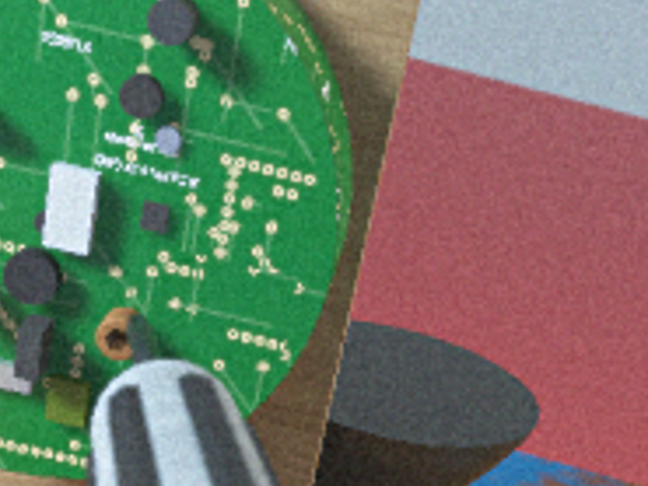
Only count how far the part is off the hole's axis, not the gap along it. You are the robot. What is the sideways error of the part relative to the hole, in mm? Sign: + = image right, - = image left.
+4.8 mm

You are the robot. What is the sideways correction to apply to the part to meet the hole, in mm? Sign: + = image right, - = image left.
-4.8 mm

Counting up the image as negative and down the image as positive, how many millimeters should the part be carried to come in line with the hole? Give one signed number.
+4.7 mm

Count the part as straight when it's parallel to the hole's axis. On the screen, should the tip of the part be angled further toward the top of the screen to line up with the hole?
Yes

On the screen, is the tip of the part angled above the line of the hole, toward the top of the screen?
No

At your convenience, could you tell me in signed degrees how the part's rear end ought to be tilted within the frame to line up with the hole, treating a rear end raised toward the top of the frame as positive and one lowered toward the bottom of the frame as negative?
-6°

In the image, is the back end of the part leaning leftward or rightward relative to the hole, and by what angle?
Rightward, 16°

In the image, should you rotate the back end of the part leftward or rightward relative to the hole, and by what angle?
Leftward, 16°

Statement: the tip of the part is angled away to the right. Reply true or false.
false
